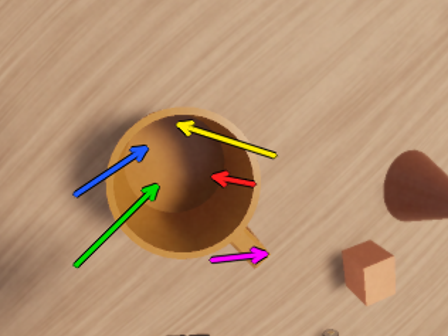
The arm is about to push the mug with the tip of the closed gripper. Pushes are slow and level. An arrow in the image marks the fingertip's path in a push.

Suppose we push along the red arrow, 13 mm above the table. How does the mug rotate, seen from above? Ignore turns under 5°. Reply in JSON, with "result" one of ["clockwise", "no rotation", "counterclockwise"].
{"result": "no rotation"}
